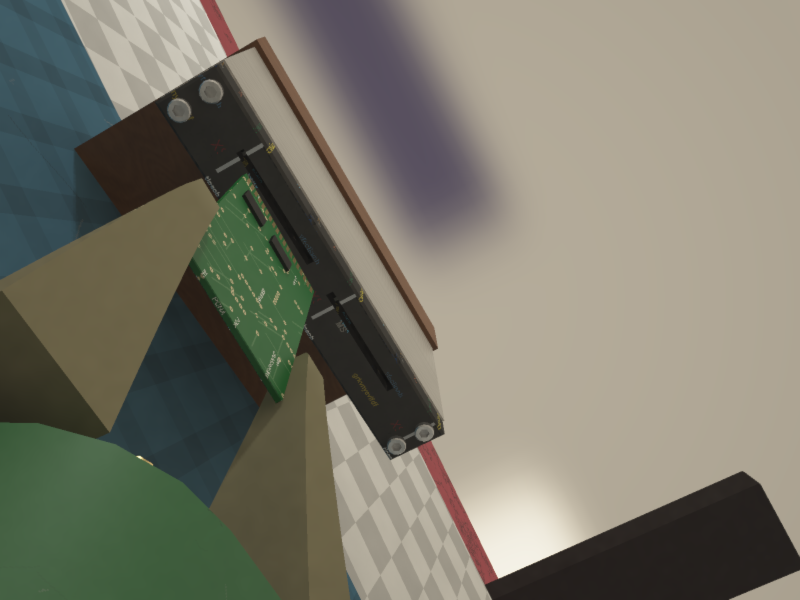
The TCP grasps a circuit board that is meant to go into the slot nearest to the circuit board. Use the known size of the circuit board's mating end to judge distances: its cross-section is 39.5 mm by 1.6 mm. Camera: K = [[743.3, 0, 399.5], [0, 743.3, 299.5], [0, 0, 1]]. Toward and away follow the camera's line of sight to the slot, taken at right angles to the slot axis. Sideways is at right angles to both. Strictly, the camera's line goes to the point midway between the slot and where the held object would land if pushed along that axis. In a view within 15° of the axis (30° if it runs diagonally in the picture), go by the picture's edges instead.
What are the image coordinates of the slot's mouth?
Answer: [276, 208]

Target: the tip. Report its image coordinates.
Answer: [279, 235]

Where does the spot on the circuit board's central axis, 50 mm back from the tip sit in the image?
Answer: [246, 296]

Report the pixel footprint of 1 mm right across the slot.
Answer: 3.3

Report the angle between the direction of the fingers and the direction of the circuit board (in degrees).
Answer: 2°

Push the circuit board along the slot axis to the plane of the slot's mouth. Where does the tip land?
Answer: [284, 220]

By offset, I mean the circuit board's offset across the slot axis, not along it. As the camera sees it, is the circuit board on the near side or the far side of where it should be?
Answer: the far side

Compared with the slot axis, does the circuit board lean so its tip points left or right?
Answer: Right

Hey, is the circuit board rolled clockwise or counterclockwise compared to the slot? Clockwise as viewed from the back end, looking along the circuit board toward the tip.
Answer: Clockwise

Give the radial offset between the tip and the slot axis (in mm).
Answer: 4.5 mm
